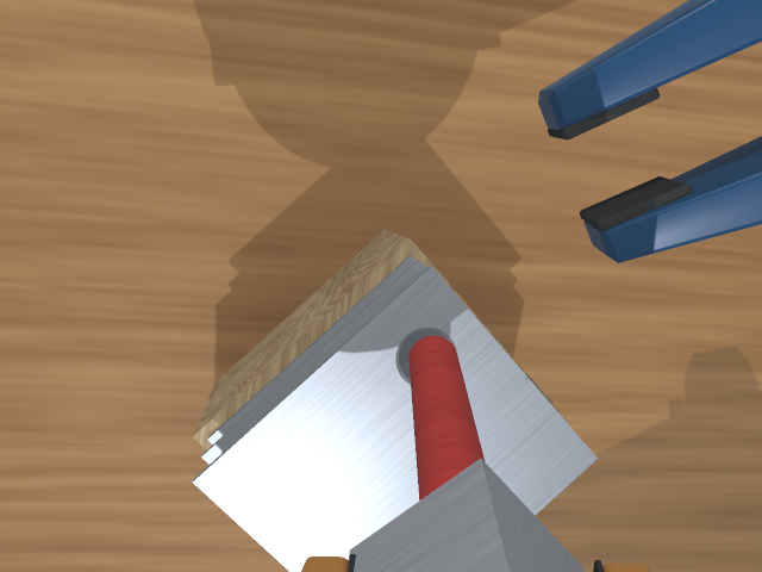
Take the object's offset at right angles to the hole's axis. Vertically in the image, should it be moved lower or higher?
Lower
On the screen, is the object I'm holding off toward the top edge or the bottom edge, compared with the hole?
top
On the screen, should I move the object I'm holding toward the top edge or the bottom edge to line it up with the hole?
bottom
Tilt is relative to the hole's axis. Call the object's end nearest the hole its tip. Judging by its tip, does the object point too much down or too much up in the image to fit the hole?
up
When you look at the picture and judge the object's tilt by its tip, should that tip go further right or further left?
The tip should go further left.
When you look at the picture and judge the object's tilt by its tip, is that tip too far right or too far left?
The tip is too far right.
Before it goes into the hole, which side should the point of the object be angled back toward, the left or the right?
It should be angled back toward the left.
